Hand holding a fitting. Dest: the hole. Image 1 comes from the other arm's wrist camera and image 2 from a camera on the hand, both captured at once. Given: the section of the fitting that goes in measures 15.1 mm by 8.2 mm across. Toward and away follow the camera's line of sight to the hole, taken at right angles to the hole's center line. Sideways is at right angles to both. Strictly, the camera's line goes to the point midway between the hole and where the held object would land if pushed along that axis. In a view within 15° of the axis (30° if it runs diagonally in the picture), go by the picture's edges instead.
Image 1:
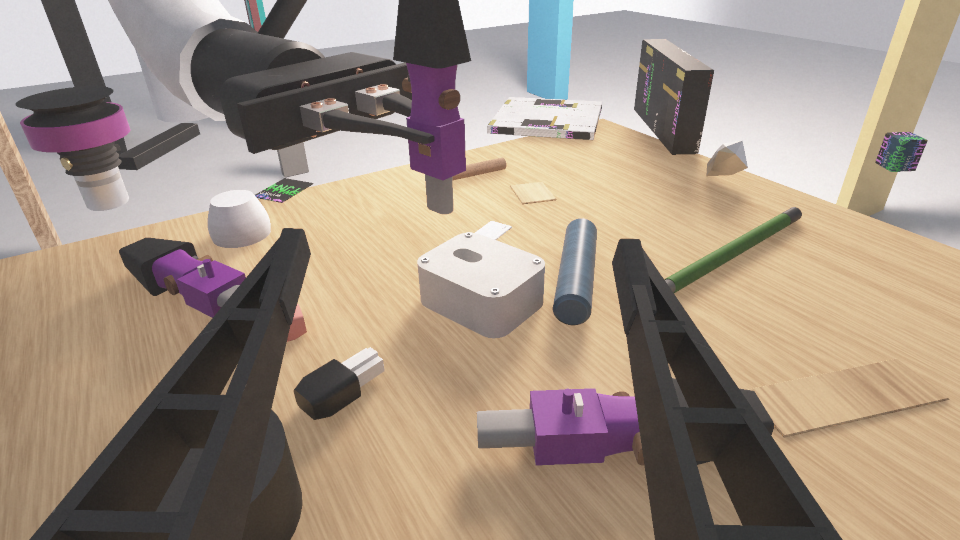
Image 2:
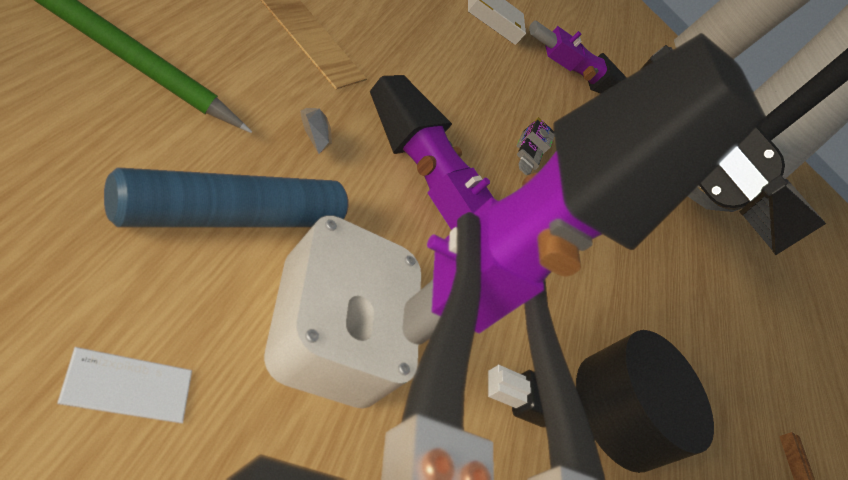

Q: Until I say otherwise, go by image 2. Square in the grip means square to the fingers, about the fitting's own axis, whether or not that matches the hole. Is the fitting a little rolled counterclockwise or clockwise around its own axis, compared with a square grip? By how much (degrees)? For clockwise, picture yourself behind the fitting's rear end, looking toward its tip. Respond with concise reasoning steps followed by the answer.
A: Across its tip, its midline runs from [403, 317] to [425, 327]
Square in the fingers, that would run from [403, 317] to [425, 327]
So it's rolled about 0°
So: 0°
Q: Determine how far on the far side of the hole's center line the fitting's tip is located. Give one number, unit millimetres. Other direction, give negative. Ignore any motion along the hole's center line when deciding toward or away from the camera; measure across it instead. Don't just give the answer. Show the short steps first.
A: Image 2: tip at [414, 322], hole at [360, 317]
Image 1: tip at [440, 209], hole at [467, 255]
Let g be the gap along the axis, d the offset away from image 2's camera, and s the offset downward in image 2
s ≈ 11.6 mm
In image 2 it looks 11.1 mm out along the axis: 0.66 g + 0.75 d - 0.03 s = 11.1
In image 1 it looks 23.1 mm out along the axis: 0.86 g - 0.5 d - 0.09 s = 23.1
Solving: g = 24.4 mm, d = -6.2 mm
So: -6.2
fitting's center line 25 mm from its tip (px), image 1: [437, 160]
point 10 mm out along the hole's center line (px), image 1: [467, 238]
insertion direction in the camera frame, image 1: [0.02, 0.85, 0.53]
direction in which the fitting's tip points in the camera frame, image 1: [0.02, 0.85, 0.52]
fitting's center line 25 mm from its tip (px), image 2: [467, 281]
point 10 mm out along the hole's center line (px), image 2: [376, 303]
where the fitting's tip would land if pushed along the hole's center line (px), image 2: [371, 355]
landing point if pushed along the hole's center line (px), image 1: [443, 252]
